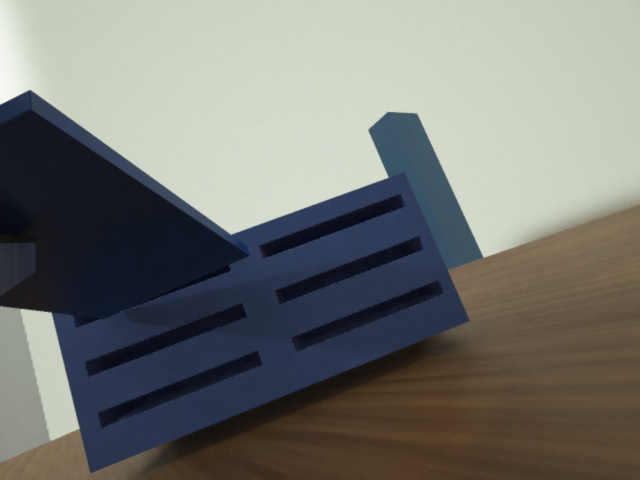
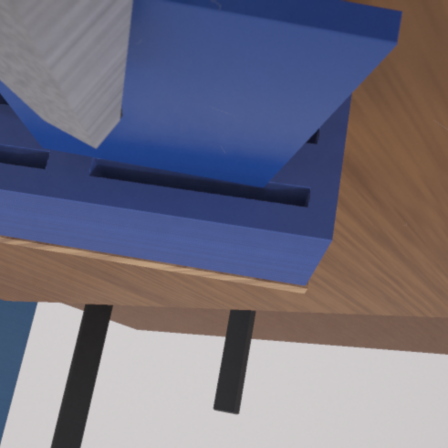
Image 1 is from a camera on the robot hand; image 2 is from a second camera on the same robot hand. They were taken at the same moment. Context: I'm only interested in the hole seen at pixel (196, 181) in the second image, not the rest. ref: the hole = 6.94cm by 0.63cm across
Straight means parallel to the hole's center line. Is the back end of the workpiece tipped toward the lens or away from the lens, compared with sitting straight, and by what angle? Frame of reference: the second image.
Toward the lens, 13.7°
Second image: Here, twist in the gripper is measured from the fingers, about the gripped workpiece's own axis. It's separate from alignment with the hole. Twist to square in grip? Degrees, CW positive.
+24.5°
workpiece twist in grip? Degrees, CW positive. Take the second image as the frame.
-24.5°
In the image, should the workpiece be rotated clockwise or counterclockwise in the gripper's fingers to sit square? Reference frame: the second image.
clockwise
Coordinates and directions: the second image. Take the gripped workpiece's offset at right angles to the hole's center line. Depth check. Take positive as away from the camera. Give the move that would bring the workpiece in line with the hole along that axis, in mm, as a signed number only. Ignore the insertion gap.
-6
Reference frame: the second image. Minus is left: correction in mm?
12 mm
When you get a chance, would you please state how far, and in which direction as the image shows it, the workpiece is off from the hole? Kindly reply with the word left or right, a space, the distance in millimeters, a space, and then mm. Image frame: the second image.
left 12 mm
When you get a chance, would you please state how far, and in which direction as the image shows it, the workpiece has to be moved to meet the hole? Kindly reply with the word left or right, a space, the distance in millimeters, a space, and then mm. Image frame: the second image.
right 12 mm
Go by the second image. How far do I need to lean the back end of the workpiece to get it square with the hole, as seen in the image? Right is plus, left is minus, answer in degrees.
-4.2°
